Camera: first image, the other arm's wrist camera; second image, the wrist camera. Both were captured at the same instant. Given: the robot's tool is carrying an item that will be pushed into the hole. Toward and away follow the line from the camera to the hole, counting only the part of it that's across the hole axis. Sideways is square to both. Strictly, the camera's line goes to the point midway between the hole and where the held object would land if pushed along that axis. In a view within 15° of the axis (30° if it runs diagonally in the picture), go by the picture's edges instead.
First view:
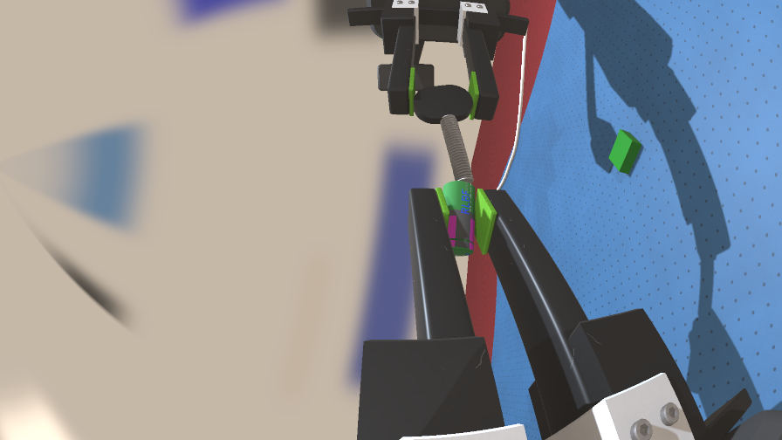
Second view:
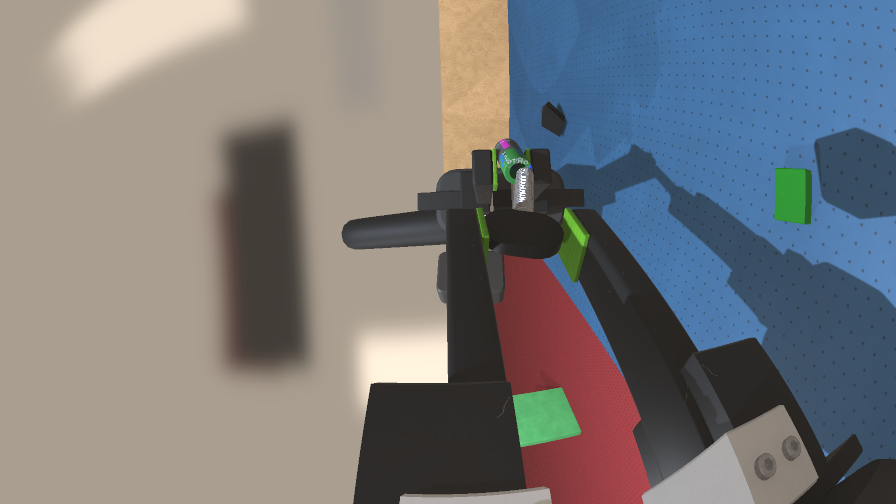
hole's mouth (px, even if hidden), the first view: (459, 187)
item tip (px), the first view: (465, 182)
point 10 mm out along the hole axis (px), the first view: (459, 166)
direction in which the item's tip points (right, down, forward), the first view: [0.14, 0.95, -0.28]
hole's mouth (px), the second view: (518, 171)
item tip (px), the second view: (524, 174)
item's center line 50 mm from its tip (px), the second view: (521, 249)
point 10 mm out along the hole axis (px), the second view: (524, 181)
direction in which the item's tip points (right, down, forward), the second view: [0.21, -0.66, 0.72]
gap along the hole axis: 2.6 mm
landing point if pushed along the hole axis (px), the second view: (523, 172)
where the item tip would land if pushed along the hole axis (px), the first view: (464, 187)
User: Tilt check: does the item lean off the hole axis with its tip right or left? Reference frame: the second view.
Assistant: right
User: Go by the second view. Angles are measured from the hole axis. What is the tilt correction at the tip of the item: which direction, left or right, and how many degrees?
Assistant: Left, 15°
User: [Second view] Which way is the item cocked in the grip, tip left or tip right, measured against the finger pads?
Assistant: right
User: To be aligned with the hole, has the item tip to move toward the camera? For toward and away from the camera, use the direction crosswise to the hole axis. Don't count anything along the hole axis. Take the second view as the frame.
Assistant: yes
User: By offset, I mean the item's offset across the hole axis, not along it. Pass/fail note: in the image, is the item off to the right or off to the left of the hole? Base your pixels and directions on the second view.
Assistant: Off to the right
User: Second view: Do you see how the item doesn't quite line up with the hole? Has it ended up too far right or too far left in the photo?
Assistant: It's ended up too far right.
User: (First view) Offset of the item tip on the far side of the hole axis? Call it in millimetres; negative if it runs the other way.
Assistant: -0.1
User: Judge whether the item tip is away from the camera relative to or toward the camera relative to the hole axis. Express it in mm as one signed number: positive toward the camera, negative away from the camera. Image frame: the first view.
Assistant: 0.1
